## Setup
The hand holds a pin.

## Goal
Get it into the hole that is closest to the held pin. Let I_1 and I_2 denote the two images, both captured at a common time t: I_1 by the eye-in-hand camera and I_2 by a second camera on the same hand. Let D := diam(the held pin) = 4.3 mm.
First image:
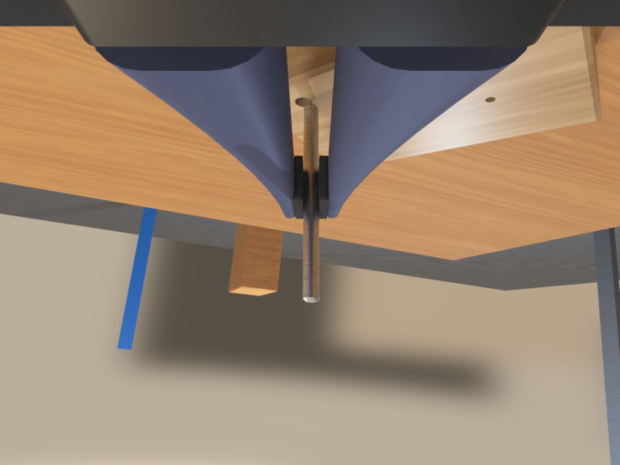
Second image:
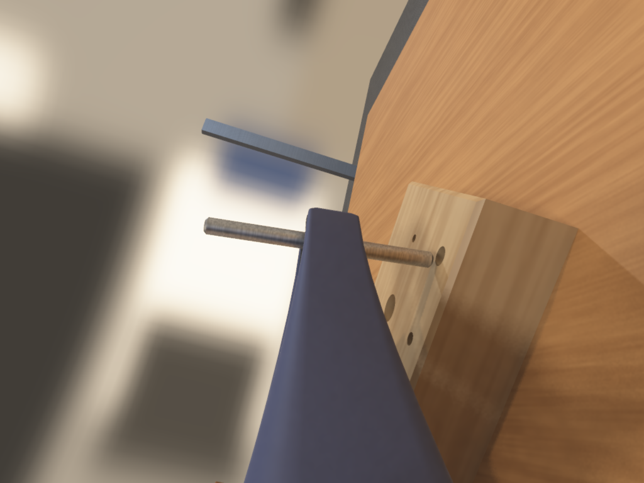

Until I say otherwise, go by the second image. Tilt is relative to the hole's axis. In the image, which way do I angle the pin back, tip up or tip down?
Tip down
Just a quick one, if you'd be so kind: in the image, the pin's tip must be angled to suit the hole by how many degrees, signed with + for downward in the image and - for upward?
+7°
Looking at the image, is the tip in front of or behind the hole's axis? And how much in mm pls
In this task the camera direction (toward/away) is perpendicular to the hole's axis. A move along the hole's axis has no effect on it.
Behind, 2 mm
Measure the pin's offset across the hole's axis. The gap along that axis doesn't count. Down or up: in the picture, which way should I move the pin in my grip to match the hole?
up
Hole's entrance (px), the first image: [303, 102]
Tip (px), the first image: [311, 107]
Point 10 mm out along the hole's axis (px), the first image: [300, 133]
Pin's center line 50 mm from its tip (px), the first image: [311, 272]
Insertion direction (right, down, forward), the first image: [0.09, -0.97, 0.24]
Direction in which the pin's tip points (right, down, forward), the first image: [0.00, -0.94, 0.33]
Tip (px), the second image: [431, 260]
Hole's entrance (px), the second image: [440, 256]
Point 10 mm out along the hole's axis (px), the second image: [403, 245]
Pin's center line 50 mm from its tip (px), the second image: [236, 230]
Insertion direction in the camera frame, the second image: [0.95, 0.27, 0.14]
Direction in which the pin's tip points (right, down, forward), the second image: [0.98, 0.15, 0.14]
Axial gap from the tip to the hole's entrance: 1 mm
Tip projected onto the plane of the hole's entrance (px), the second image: [435, 261]
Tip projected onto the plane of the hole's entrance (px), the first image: [311, 103]
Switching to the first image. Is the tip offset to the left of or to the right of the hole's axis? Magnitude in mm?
Right, 2 mm
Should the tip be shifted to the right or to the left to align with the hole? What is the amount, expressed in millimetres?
Left, 2 mm
